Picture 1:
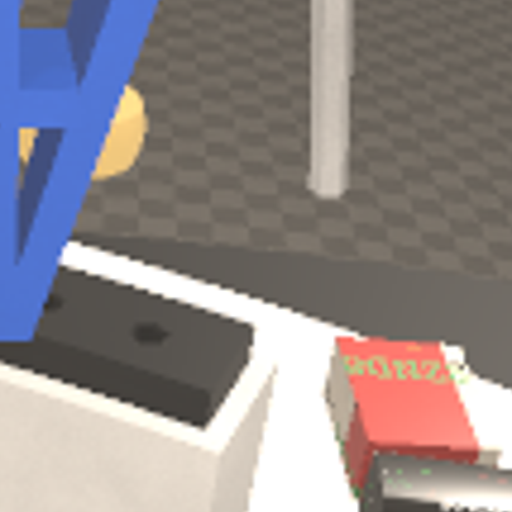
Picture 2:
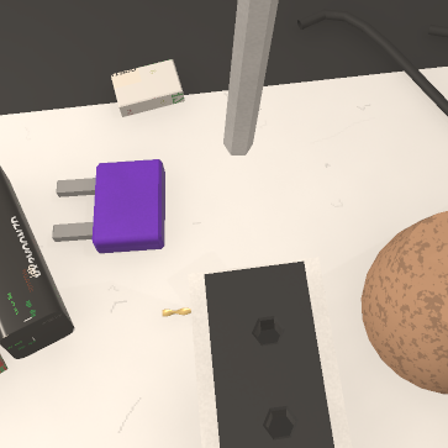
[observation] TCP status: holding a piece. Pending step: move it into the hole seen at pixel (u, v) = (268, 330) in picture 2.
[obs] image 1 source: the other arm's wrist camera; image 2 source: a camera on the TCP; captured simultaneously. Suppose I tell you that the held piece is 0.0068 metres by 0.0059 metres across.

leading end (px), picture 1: (328, 189)
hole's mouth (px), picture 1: (149, 333)
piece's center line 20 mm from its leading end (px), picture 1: (330, 96)
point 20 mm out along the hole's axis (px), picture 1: (159, 252)
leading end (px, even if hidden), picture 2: (237, 144)
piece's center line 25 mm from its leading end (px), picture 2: (245, 87)
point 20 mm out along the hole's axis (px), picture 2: (266, 302)
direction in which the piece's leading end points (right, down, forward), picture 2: [-0.12, 0.43, 0.90]
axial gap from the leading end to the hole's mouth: 43.5 mm
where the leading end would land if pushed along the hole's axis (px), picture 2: (247, 229)
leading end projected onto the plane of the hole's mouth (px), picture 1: (290, 374)
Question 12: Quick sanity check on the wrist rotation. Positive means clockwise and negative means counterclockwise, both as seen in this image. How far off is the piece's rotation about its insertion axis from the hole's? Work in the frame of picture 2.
6°
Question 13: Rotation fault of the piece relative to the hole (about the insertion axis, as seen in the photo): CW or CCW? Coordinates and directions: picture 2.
CW
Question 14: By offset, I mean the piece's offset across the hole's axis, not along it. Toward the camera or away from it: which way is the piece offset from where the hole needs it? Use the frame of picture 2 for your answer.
Away
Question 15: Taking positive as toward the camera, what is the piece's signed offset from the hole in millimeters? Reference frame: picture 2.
-29.8 mm
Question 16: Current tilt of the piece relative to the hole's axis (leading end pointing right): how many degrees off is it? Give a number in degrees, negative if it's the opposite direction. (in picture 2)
-7
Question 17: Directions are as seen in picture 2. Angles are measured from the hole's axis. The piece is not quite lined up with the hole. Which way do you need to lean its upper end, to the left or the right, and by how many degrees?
To the left, 7°
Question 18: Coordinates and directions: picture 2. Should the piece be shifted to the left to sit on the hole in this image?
No
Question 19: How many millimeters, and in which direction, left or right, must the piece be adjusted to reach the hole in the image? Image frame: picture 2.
2.7 mm, right
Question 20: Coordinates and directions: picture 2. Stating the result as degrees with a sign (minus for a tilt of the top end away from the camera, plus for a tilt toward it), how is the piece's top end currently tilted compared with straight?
+6°
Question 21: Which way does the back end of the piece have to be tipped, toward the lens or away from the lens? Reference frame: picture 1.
Away from the lens
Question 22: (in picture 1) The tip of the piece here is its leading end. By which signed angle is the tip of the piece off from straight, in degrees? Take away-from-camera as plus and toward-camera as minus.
+5°
